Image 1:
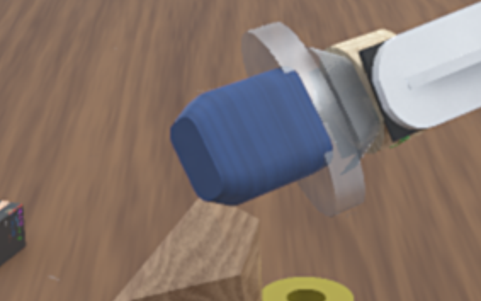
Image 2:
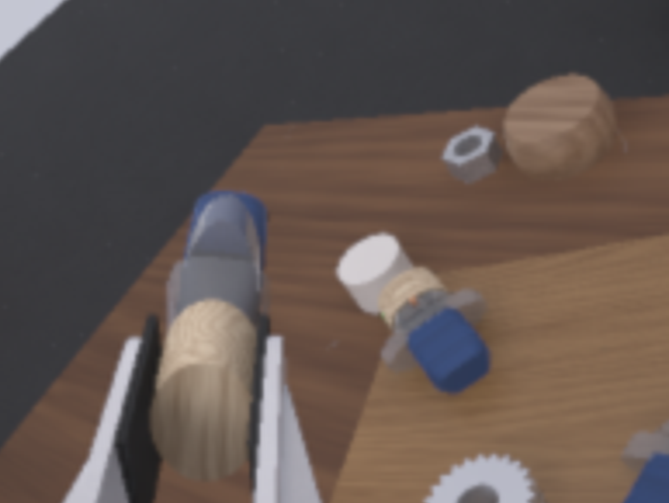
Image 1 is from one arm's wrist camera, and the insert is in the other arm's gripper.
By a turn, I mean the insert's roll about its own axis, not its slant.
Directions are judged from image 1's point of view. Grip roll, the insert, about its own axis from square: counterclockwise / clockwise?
Counterclockwise
